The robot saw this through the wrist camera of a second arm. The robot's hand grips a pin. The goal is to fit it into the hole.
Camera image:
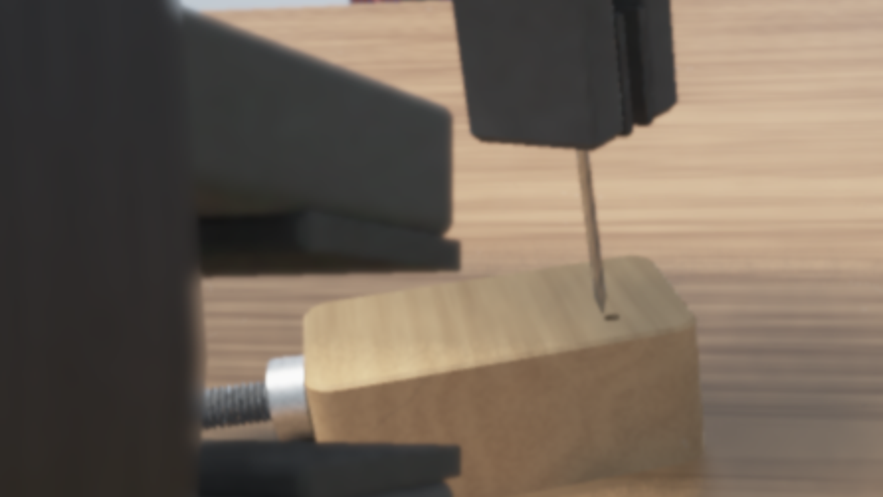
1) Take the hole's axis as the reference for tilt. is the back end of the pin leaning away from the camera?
no

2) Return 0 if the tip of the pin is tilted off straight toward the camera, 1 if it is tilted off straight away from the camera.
1

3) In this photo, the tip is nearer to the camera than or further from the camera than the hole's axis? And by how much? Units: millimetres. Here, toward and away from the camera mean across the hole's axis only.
Nearer, 2.4 mm

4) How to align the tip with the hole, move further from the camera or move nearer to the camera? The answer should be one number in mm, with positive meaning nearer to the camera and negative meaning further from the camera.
-2.4

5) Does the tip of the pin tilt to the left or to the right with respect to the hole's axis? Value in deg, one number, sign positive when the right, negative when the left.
1

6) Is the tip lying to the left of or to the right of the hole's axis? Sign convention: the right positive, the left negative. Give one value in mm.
-1.6

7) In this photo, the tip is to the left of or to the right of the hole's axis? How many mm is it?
Left, 1.6 mm
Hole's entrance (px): [612, 317]
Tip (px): [602, 313]
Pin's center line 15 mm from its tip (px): [592, 234]
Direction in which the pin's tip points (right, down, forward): [0.06, 0.81, 0.58]
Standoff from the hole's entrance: 1.9 mm
